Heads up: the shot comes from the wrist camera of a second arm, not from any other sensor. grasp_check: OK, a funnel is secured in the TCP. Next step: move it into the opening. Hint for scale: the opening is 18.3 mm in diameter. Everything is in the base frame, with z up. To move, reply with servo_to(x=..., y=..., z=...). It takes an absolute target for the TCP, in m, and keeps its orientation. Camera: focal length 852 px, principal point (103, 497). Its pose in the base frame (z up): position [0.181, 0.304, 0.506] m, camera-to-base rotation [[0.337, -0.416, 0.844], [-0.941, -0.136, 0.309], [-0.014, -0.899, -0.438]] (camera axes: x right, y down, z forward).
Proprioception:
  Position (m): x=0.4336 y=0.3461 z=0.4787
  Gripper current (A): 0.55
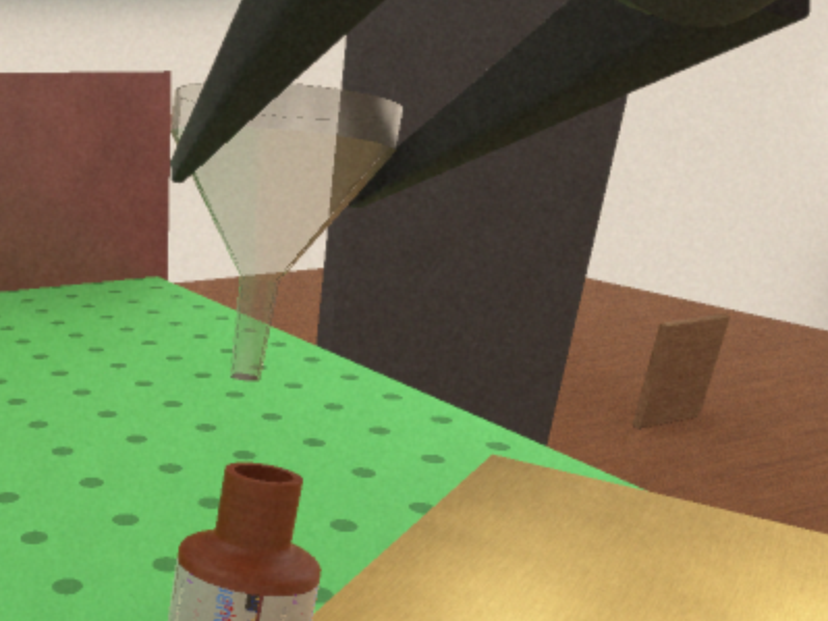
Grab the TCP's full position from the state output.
x=0.4336 y=0.3461 z=0.4787

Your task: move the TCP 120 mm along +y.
servo_to(x=0.4336, y=0.4661, z=0.4787)

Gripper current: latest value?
0.55 A
